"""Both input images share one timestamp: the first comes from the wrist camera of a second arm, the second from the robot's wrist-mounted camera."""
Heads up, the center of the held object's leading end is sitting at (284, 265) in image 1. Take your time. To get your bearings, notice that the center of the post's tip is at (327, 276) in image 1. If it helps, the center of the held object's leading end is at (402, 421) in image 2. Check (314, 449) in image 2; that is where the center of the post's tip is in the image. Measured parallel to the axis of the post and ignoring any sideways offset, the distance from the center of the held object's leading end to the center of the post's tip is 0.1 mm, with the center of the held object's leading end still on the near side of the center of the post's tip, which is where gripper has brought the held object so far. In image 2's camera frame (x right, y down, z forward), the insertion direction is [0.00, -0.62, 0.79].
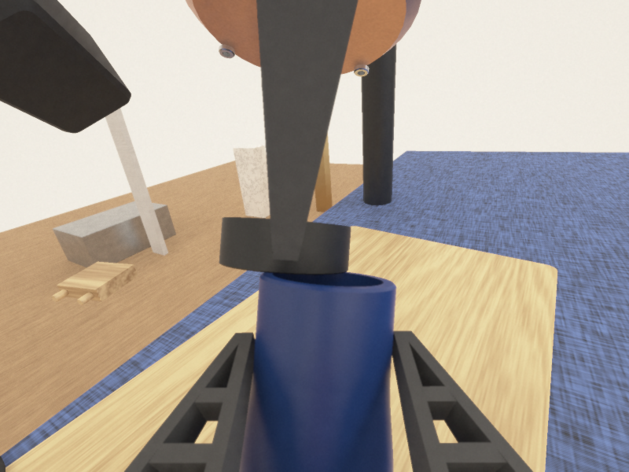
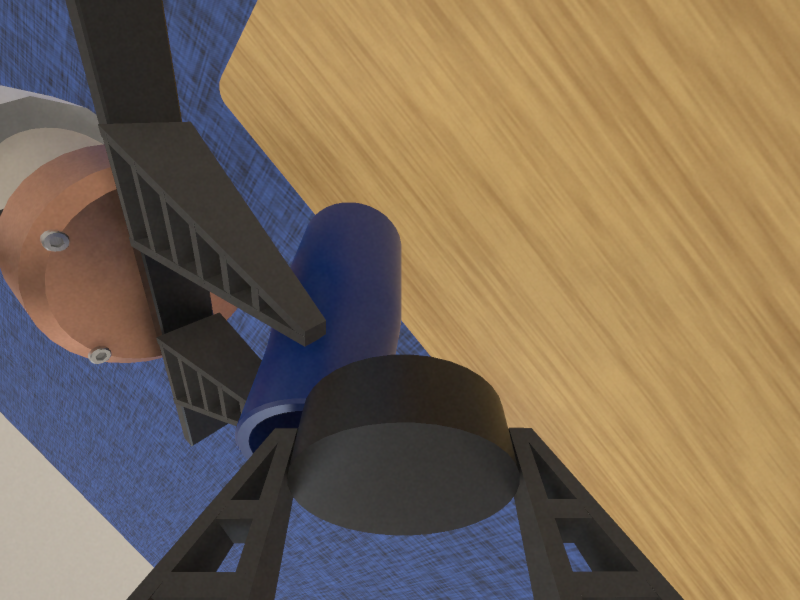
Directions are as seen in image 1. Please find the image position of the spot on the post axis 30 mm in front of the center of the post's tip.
(337, 139)
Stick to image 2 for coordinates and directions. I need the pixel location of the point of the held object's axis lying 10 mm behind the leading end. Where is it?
(403, 479)
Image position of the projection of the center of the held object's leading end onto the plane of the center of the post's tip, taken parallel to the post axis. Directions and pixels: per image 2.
(402, 421)
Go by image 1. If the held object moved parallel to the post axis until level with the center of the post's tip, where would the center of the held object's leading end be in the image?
(284, 266)
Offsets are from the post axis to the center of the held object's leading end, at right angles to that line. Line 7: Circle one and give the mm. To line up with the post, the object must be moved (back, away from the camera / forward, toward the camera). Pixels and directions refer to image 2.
Back, away from the camera, 11 mm
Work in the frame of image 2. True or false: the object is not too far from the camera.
True
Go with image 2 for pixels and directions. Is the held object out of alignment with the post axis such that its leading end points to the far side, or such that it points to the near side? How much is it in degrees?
0.0 deg
